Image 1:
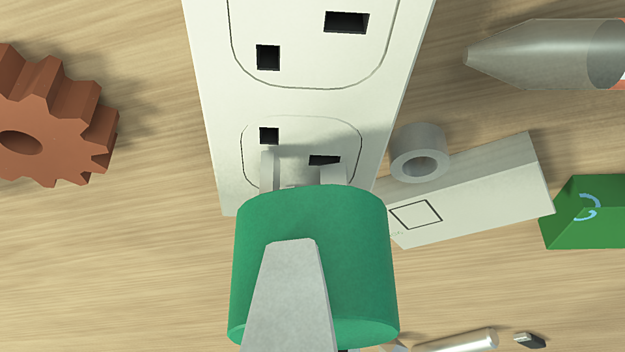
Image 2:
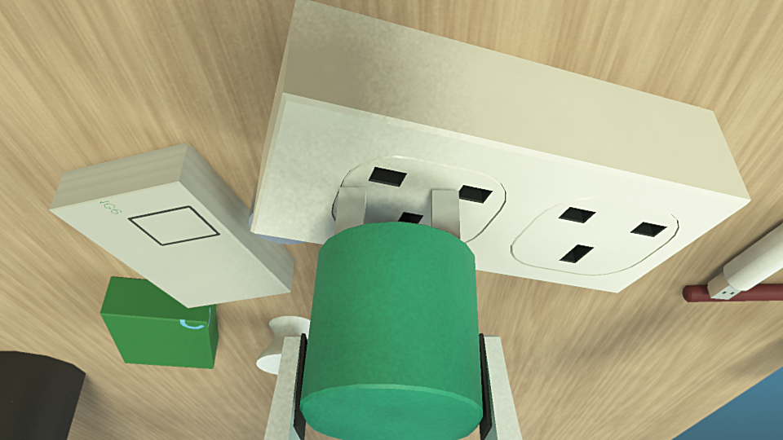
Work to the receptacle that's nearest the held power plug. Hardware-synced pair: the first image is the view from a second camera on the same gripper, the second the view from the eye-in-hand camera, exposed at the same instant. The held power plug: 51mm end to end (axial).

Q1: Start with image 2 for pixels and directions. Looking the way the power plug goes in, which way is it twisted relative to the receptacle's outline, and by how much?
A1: Counterclockwise, 18°
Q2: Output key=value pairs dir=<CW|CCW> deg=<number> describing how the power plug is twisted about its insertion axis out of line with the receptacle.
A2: dir=CCW deg=18
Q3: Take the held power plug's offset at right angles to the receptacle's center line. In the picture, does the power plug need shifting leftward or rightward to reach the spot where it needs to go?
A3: It needs shifting rightward.
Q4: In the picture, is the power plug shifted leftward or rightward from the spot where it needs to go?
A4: It's shifted leftward.
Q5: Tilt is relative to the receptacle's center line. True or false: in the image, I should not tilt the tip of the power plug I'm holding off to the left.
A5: False
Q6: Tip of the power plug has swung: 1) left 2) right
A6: 2
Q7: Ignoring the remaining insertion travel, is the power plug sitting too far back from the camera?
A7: Yes.
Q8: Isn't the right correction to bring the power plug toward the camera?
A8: Yes
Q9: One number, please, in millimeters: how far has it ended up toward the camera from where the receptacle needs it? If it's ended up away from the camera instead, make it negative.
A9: -2 mm
